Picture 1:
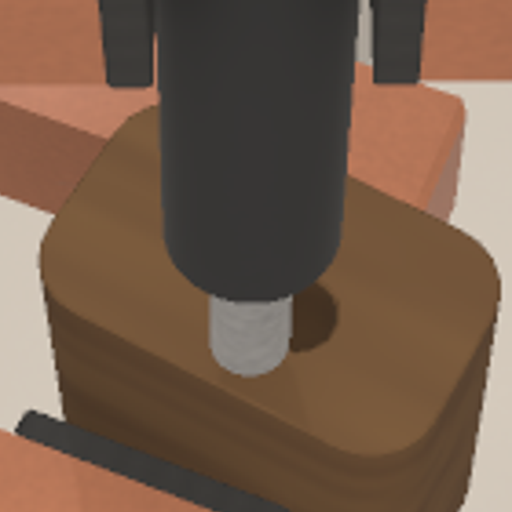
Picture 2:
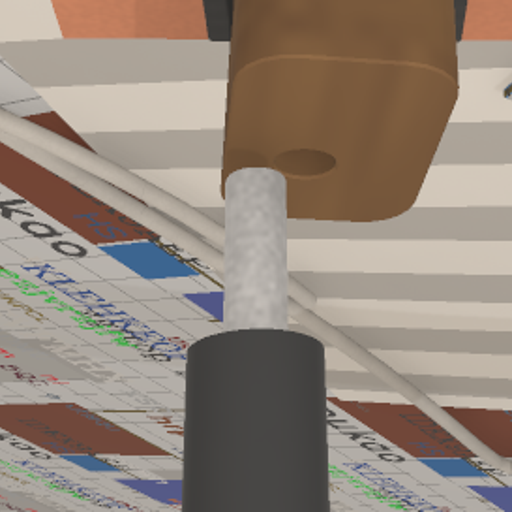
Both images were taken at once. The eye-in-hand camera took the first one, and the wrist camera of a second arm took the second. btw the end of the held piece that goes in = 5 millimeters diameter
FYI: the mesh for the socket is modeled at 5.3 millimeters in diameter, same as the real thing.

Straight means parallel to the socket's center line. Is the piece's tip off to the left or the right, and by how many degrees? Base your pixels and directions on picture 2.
The left, 2°

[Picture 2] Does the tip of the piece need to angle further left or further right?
Further right

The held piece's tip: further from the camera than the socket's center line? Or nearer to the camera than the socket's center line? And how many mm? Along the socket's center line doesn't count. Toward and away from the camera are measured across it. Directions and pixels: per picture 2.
nearer, 1.4 mm

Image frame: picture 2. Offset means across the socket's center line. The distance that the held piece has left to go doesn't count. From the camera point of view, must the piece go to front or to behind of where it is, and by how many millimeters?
To behind, 1.4 mm

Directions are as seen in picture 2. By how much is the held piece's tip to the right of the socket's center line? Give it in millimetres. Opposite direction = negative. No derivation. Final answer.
-4.1

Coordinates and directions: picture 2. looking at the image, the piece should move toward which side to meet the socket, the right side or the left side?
the right side
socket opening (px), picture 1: [296, 312]
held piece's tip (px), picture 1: [249, 341]
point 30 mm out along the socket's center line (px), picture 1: [301, 65]
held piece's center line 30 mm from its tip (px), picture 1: [256, 74]
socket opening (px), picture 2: [304, 164]
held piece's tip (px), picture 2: [255, 180]
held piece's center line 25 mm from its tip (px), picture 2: [255, 501]
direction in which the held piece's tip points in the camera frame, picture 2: [-0.05, -0.81, 0.59]
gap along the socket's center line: 2.2 mm
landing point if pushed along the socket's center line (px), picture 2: [256, 156]
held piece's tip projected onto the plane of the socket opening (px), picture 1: [250, 357]
